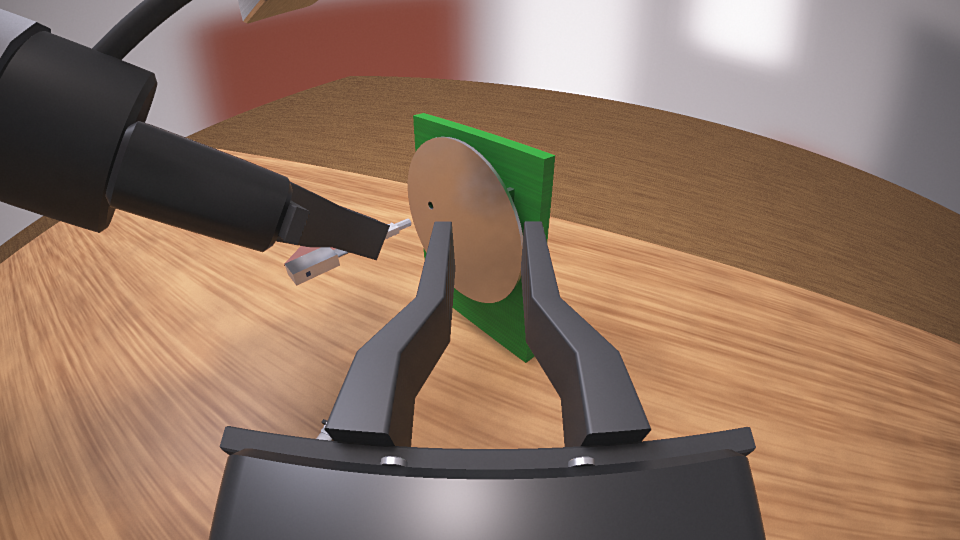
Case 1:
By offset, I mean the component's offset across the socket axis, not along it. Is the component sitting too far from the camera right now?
No

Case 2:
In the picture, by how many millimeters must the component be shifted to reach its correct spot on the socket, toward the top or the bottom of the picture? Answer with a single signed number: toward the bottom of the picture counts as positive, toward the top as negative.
-4 mm
